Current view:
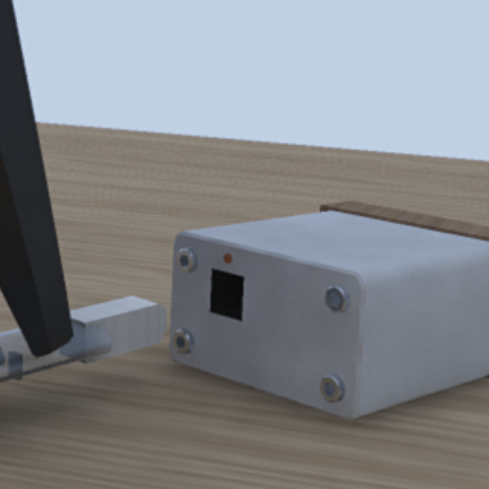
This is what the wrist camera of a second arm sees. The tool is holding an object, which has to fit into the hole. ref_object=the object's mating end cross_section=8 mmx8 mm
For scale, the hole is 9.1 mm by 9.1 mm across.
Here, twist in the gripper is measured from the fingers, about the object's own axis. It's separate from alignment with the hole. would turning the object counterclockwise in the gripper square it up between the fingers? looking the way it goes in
yes
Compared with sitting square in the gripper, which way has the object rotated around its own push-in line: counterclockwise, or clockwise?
It has rotated clockwise, by 24 degrees.
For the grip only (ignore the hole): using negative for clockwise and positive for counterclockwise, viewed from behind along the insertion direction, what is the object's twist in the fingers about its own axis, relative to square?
-24°
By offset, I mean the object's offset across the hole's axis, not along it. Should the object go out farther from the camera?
No
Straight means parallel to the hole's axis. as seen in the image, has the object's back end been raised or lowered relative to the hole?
it's been lowered.
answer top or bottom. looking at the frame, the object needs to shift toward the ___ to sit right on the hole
top
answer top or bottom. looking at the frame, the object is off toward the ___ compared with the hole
bottom
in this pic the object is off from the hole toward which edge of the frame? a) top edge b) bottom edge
b
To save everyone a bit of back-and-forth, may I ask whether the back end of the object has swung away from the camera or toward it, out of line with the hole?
Away
